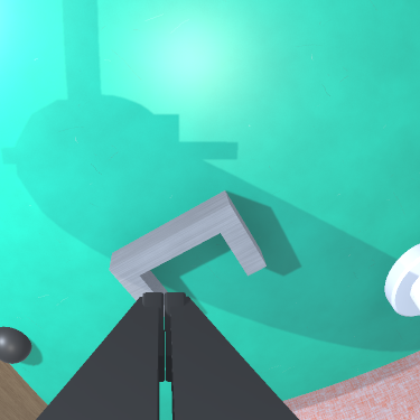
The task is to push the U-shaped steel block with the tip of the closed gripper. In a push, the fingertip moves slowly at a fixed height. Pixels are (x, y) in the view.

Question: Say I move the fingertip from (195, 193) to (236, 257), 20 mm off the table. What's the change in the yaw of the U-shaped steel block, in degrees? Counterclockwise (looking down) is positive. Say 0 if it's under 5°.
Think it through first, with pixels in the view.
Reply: In the view, it goes mostly down.
The center of mass is at (182, 252). Projected to the push's height, it's at (182, 257).
The push's line passes right of the center of mass.
Pushing down, right of the center of mass, turns it clockwise.
Answer: -38
